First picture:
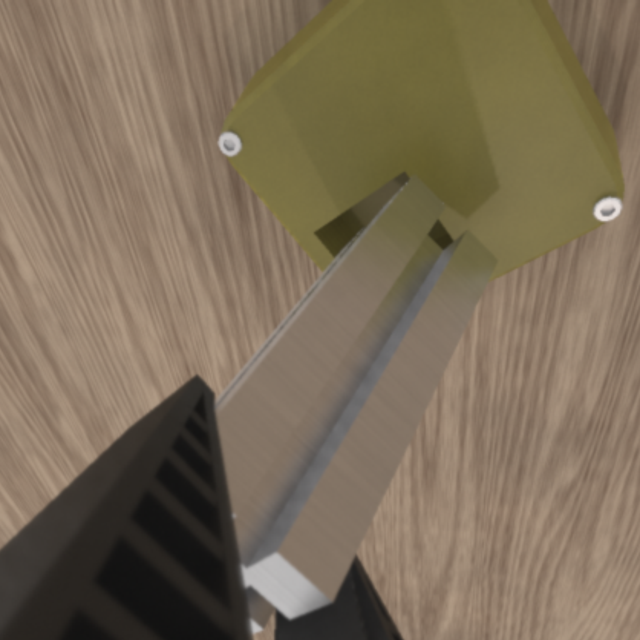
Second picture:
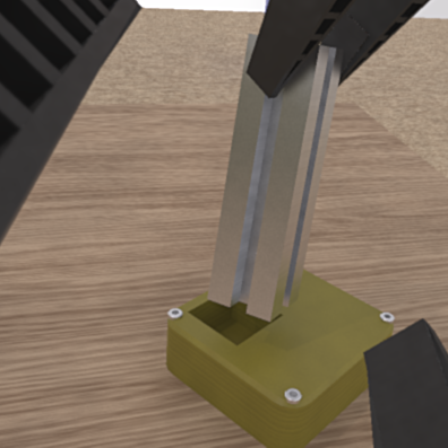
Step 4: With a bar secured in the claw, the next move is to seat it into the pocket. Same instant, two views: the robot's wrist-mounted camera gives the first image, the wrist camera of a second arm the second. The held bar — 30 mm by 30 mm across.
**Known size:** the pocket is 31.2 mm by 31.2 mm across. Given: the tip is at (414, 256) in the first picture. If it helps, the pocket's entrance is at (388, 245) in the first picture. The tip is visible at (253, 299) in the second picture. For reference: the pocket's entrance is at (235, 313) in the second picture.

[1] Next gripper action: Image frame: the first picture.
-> Tilt the bar's tail end 12.2° to the right and 5.5° away from the viewer, pivoting on its tip. Turn it 14.0° clockwise, as seen from its tail end. Shift the bar 7.6 mm to the left and 6.5 mm away from the viewer. Then slide it straight in.

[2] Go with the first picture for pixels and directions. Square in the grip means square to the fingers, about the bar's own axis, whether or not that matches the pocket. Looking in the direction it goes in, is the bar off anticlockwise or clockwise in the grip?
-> anticlockwise

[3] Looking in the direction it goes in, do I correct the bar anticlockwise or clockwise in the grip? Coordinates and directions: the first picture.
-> clockwise
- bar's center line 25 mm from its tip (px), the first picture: (384, 301)
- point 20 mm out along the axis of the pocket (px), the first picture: (379, 286)
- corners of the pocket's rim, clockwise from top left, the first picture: (313, 232), (404, 171), (466, 258), (374, 307)
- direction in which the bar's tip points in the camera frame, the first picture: [0.46, -0.63, 0.63]
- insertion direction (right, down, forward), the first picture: [0.26, -0.75, 0.61]
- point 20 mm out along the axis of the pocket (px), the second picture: (239, 277)
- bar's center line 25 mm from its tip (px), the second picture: (262, 246)
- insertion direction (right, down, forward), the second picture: [-0.09, 0.90, 0.43]
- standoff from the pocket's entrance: 13.9 mm
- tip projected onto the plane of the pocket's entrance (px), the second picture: (251, 324)
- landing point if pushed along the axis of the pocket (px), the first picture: (419, 228)
